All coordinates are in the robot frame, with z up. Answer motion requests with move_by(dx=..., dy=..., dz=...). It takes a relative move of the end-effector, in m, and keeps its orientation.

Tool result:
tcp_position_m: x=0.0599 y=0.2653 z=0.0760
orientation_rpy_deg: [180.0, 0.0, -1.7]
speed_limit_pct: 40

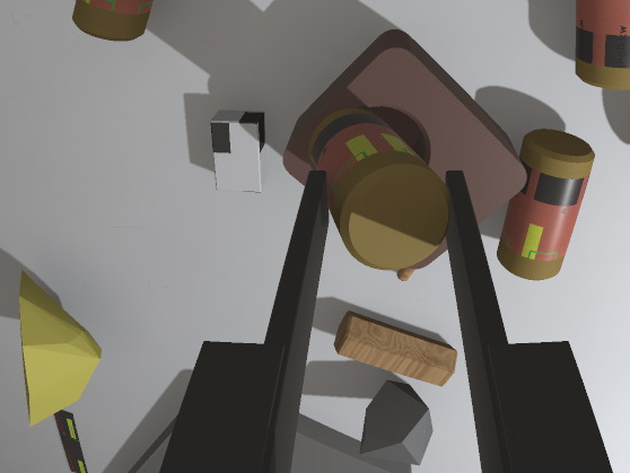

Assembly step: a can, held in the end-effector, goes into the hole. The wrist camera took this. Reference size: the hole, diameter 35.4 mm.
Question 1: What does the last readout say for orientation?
[180.0, 0.0, -1.7]
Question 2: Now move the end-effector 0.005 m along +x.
move_by(dx=0.0050, dy=0.0000, dz=0.0000)
